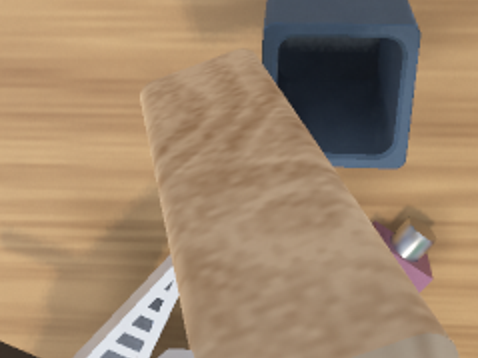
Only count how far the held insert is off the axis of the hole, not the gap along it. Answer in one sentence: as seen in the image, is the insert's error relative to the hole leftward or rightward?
Its error is leftward.
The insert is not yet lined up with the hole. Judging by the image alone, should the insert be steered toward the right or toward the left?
Toward the right
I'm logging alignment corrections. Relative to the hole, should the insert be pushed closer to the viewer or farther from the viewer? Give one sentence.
It should be pushed closer to the viewer.
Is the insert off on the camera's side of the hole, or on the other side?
the other side
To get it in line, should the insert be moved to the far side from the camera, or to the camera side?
To the camera side, 3.5 mm.
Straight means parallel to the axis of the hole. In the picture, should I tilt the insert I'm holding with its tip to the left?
No
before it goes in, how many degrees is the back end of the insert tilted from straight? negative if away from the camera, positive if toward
+4°
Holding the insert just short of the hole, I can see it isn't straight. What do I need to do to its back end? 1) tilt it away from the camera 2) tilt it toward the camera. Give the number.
1
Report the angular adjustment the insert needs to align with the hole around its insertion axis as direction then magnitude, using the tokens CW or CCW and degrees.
CW 18
